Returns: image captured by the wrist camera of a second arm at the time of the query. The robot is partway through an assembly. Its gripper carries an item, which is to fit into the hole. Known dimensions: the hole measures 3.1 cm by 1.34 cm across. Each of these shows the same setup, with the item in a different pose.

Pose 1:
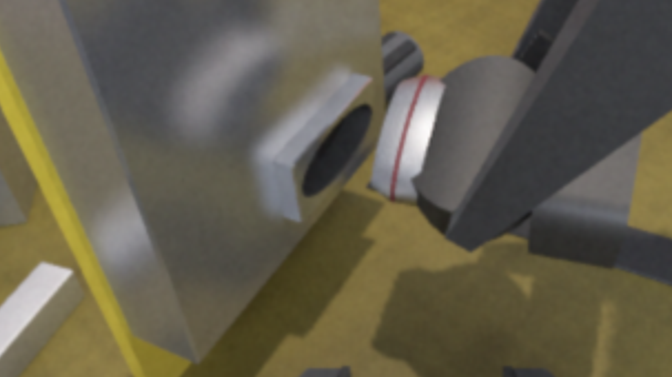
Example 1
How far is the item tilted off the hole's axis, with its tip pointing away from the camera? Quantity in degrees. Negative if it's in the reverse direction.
-9
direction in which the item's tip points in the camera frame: [-0.96, -0.19, 0.21]

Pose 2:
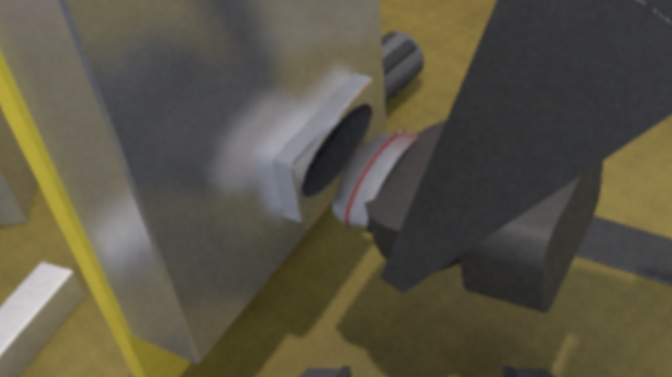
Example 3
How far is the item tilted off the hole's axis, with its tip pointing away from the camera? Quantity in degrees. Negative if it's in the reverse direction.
4
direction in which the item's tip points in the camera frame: [-0.88, -0.24, 0.42]

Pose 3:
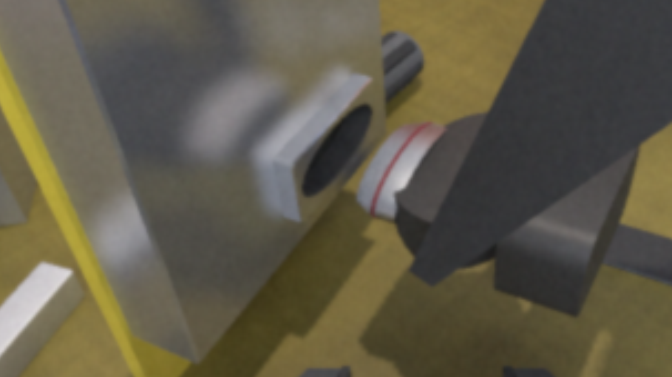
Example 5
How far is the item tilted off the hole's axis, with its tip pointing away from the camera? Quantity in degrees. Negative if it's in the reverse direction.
0
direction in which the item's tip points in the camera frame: [-0.89, -0.30, 0.34]

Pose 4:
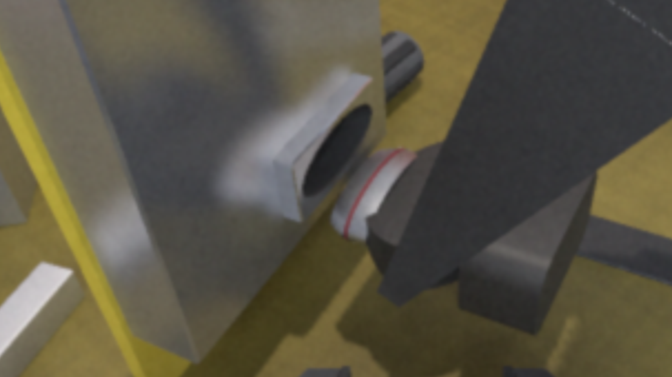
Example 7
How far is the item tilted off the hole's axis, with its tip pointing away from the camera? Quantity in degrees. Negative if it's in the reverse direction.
0
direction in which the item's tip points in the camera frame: [-0.89, -0.30, 0.34]

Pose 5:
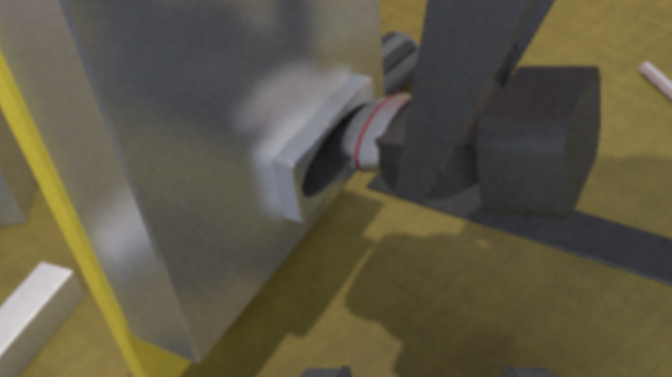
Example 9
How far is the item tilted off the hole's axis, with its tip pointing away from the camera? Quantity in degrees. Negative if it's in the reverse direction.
2
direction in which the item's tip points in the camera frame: [-0.91, -0.10, 0.40]

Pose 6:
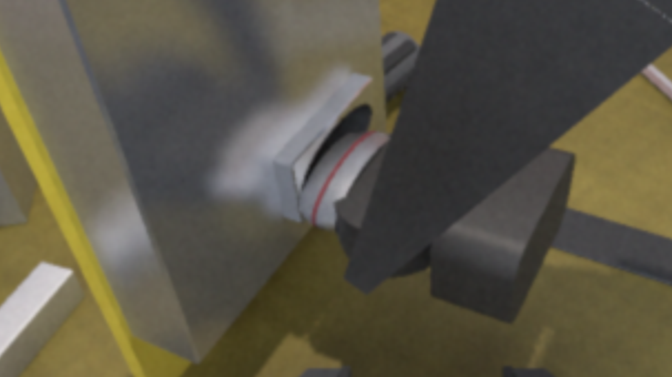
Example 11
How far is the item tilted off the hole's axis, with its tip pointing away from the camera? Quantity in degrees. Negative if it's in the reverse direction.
-1
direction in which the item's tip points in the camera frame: [-0.90, -0.30, 0.33]

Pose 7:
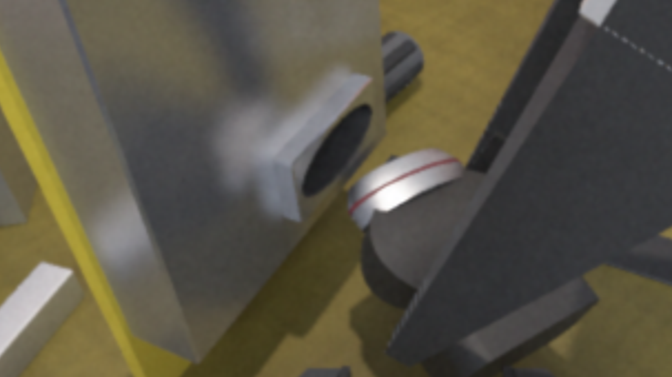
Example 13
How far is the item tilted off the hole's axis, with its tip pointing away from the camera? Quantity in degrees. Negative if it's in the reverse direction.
7
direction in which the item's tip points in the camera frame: [-0.54, -0.78, 0.32]

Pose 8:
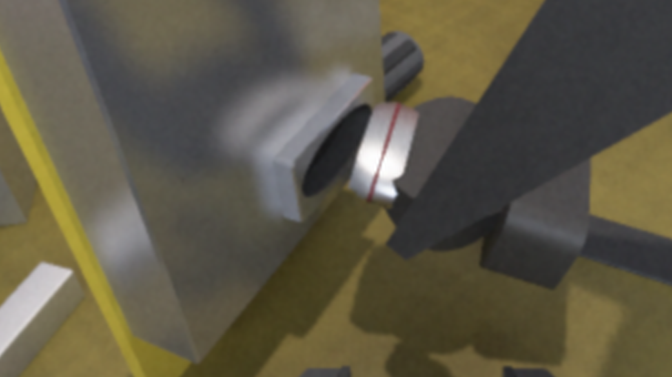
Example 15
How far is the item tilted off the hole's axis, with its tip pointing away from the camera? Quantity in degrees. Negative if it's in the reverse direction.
-23
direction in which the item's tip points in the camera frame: [-0.95, -0.30, -0.05]
